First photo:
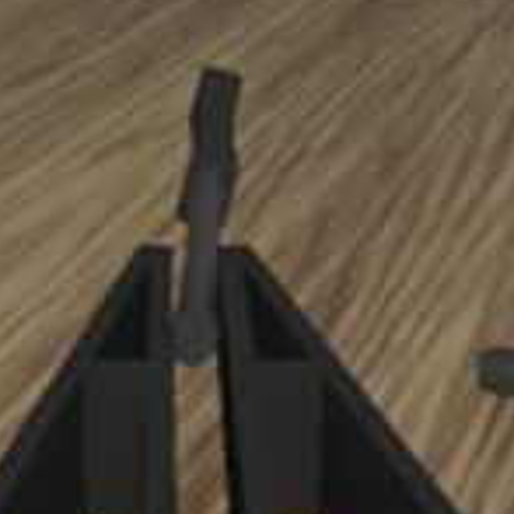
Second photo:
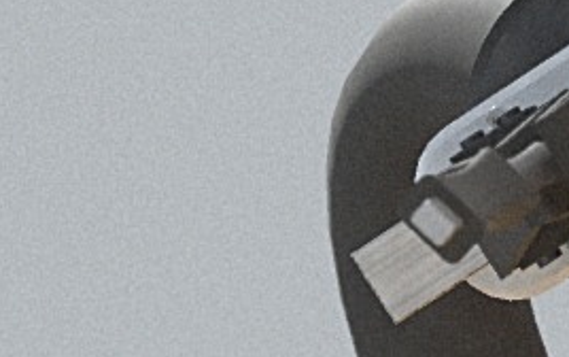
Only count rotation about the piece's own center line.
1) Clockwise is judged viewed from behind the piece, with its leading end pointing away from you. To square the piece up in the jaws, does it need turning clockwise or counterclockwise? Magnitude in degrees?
14° counterclockwise
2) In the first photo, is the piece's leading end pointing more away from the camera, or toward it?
away
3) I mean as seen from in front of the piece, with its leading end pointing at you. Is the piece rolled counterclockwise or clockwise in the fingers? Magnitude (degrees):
14° counterclockwise
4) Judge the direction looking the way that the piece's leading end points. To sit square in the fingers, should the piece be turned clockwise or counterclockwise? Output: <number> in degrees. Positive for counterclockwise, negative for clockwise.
14
